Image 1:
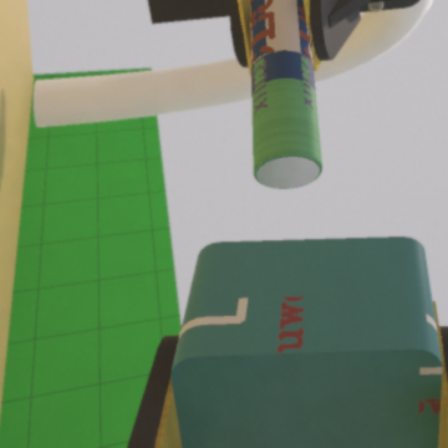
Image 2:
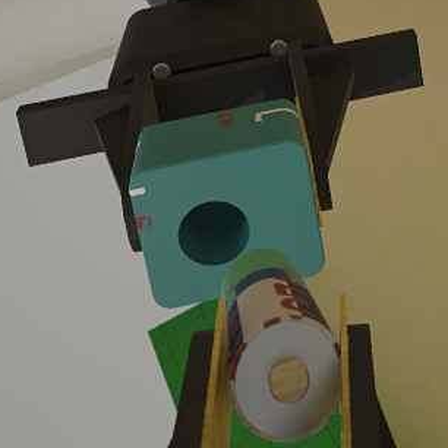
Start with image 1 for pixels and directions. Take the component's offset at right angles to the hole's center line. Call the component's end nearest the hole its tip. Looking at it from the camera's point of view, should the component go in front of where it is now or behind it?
behind
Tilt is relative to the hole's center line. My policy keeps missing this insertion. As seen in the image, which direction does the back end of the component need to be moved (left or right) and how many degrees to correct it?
Right, 7 degrees
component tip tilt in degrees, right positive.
7
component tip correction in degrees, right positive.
-7
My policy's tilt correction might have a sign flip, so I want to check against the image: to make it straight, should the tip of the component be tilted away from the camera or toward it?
The tip should be tilted toward the camera.
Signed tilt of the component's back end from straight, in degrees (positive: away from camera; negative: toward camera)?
-22°
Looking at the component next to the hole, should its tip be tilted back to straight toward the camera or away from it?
Its tip should be tilted back toward the camera.
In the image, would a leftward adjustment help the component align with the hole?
No
